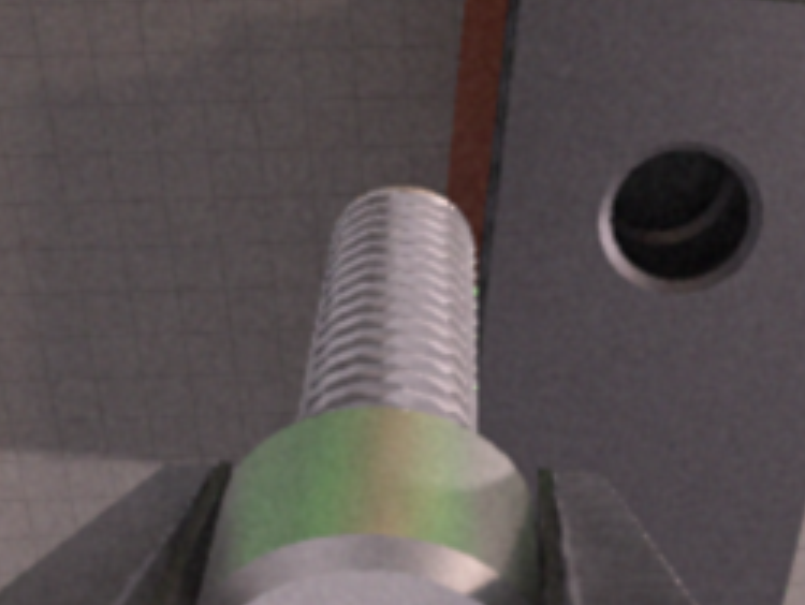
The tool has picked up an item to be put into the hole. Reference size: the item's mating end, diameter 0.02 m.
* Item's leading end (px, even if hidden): (402, 245)
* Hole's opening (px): (681, 219)
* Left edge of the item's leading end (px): (338, 253)
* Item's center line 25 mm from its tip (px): (393, 353)
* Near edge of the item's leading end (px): (390, 188)
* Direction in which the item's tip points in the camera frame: [-0.04, -0.52, 0.86]
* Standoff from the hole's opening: 11.2 mm
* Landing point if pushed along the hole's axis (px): (407, 216)
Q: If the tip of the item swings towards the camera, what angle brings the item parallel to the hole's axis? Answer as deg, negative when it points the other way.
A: -10
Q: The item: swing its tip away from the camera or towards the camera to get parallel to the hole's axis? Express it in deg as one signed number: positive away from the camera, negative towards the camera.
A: 10
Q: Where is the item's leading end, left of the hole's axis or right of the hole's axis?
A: Left
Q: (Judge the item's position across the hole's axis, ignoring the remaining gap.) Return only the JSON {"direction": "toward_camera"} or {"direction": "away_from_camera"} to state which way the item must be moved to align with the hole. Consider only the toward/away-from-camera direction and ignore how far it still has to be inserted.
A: {"direction": "away_from_camera"}
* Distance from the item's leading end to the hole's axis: 40.6 mm
